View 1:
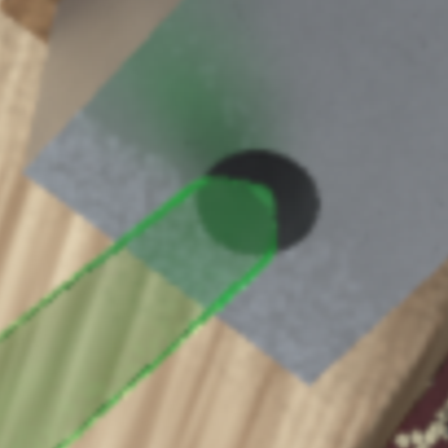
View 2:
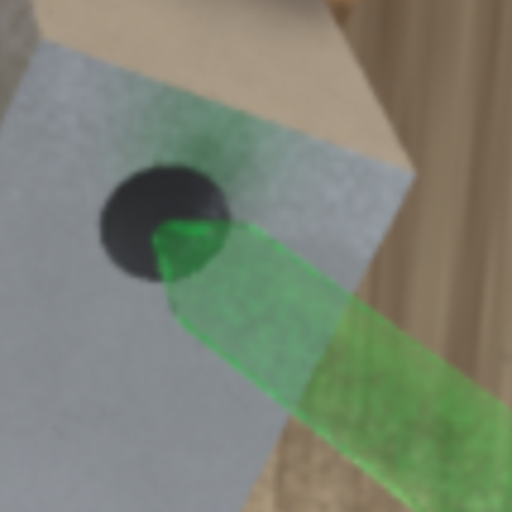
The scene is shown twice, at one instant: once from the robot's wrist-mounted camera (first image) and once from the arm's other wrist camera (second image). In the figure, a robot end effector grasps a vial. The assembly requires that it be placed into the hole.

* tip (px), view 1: (260, 197)
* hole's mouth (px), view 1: (257, 203)
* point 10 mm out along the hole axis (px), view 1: (257, 250)
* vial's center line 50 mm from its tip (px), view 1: (26, 395)
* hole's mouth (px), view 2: (165, 223)
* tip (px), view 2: (166, 236)
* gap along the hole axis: 0.6 mm
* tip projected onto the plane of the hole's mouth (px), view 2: (165, 233)
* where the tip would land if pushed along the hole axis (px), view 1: (260, 195)
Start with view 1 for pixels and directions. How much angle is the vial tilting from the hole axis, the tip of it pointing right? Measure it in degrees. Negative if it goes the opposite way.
21
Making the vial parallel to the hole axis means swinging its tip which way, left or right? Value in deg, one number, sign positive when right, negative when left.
-21
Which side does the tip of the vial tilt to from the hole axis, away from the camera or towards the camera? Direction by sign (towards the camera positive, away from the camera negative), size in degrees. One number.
-6
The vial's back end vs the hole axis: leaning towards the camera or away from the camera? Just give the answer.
towards
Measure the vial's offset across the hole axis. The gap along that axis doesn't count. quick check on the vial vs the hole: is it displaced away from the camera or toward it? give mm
toward the camera, 0.9 mm
